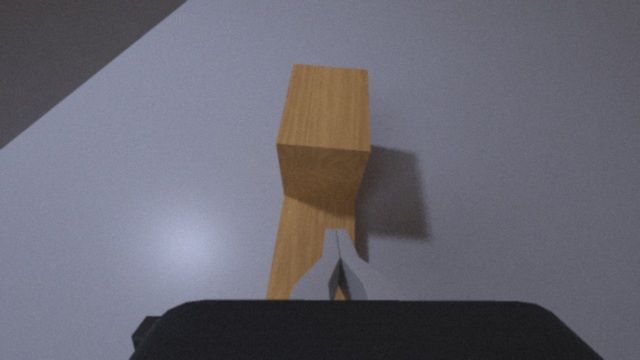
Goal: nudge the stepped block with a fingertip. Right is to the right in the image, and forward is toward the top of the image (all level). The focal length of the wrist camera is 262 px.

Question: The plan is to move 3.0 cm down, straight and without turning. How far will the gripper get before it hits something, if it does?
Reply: All the way

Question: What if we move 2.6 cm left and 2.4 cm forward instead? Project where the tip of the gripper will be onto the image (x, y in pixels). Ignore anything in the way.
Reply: (277, 189)

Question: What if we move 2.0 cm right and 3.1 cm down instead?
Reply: (369, 263)

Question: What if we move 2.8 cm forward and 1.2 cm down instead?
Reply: (331, 196)

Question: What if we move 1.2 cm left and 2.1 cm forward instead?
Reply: (308, 196)
